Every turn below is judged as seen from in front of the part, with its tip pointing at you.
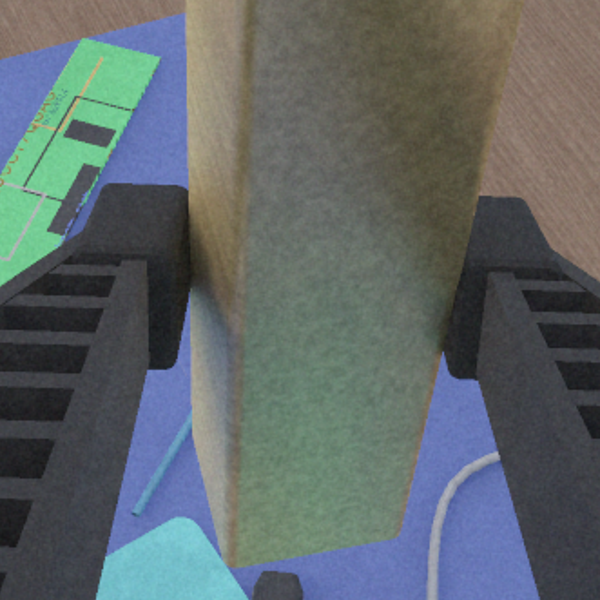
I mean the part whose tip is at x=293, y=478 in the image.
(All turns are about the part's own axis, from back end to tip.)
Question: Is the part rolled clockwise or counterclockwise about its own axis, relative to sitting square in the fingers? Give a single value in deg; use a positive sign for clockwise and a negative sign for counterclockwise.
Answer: 15

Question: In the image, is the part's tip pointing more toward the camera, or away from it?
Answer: away
